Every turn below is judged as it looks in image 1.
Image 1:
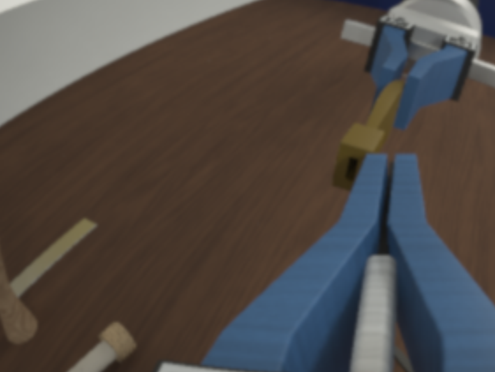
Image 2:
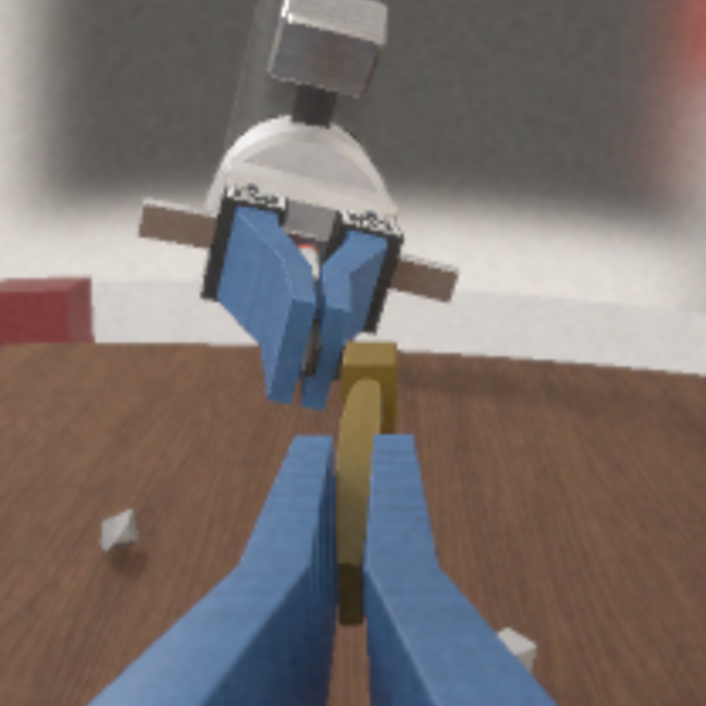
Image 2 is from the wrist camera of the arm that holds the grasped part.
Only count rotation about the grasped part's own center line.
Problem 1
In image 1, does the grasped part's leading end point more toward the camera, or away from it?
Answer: Toward
